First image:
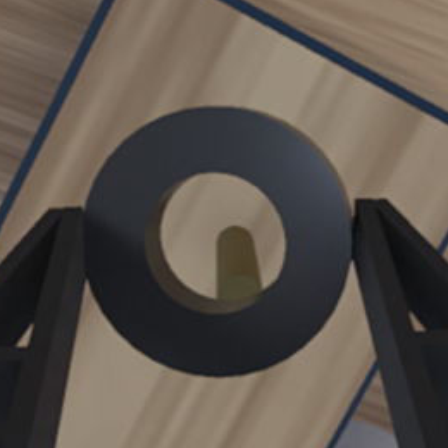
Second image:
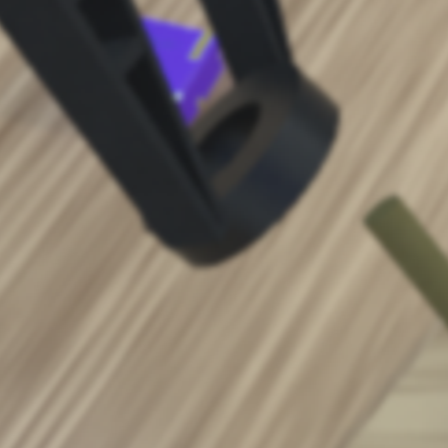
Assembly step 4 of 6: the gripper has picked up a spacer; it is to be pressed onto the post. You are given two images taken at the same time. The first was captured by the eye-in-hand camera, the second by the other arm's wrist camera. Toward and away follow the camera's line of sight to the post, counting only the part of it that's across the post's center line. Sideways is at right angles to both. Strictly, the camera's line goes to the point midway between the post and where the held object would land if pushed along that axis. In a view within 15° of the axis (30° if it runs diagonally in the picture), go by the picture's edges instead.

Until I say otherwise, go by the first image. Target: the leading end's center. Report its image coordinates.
(226, 234)
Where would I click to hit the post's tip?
(240, 299)
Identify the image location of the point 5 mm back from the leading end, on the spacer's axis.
(219, 240)
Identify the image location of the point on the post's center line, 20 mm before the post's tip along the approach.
(244, 343)
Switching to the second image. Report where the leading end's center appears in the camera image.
(261, 181)
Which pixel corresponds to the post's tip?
(381, 209)
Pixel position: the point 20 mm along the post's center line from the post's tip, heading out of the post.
(294, 101)
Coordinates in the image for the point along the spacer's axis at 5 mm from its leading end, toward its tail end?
(235, 159)
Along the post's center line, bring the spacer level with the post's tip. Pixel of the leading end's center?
(316, 248)
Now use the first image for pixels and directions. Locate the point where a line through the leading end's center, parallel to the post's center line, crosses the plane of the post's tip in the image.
(225, 216)
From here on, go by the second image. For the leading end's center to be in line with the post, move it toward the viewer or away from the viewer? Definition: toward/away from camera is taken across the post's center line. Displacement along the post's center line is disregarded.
Toward
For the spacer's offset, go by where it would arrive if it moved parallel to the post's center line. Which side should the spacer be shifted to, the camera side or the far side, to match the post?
The camera side, 4.7 mm.
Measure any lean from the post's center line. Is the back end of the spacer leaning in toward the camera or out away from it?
toward
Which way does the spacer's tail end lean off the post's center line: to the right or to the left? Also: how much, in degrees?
Left, 9 deg
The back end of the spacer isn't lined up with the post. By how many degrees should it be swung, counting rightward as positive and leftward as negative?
+9°
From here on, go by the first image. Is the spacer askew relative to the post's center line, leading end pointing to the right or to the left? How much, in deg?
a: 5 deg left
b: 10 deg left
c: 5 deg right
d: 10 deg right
d
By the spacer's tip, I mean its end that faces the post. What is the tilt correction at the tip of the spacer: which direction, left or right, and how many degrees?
Left, 10°
